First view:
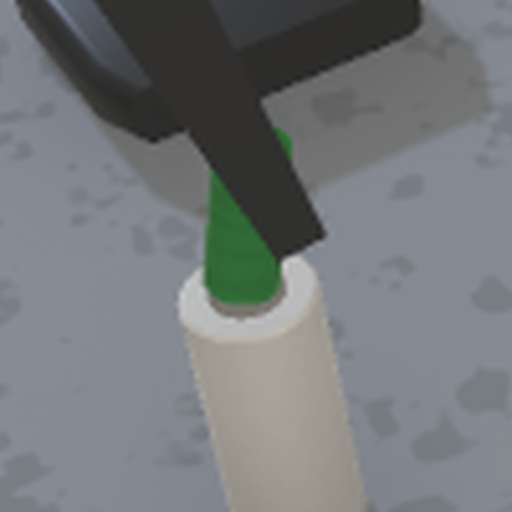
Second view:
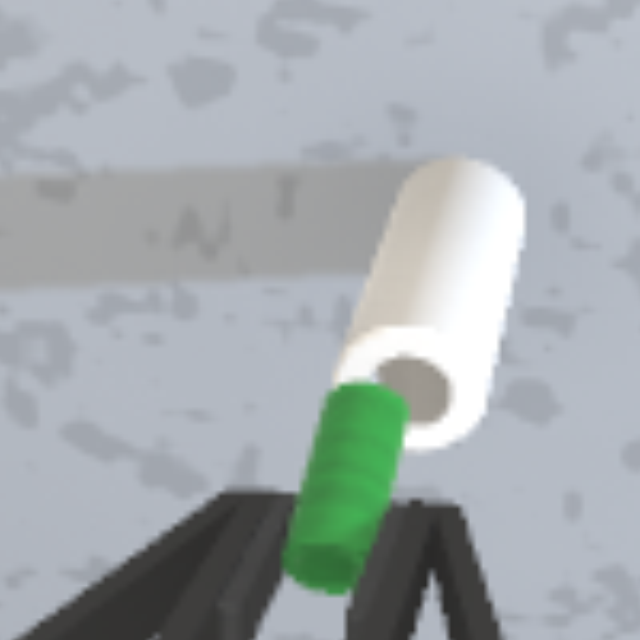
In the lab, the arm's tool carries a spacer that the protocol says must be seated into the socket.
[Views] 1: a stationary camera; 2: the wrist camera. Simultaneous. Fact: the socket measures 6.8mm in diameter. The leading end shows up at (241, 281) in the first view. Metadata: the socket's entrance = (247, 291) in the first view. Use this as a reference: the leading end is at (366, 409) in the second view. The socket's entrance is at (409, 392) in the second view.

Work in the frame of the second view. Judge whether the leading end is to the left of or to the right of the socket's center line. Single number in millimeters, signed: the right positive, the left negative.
-2.7
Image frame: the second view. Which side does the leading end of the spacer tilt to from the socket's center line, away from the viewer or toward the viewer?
toward
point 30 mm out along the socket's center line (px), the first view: (182, 13)
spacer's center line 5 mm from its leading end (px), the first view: (245, 234)
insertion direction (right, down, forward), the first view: [0.03, 0.73, 0.69]
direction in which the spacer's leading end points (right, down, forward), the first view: [-0.18, 0.78, 0.60]
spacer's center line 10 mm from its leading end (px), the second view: (340, 516)
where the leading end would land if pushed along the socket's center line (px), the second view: (375, 381)
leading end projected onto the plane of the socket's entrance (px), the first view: (249, 313)
